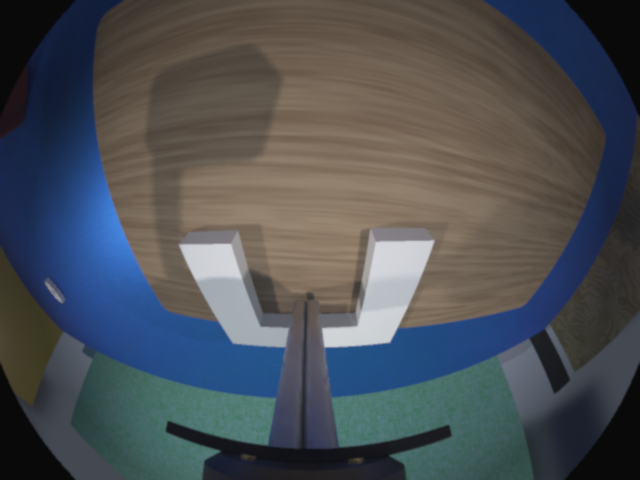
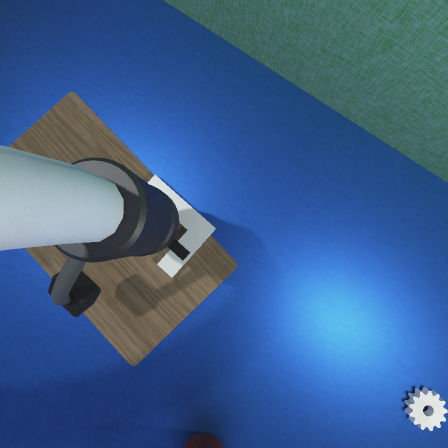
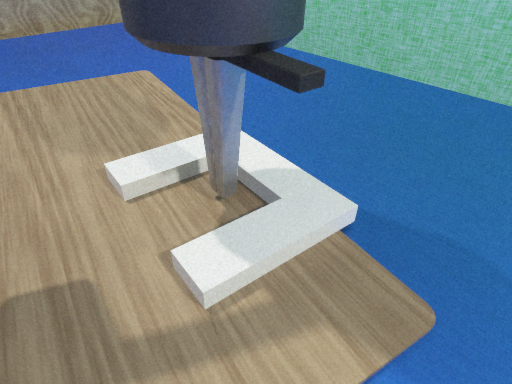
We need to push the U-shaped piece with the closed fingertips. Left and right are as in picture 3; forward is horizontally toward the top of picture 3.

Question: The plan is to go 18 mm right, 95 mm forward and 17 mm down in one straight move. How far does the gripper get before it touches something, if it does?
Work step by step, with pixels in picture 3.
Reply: Path of the gripper's tip: (223, 191) to (255, 137)
Height above the table: 5 mm to -12 mm
After 16 mm, a finger hits the U-shaped piece at (242, 168).
Answer: About 16 mm
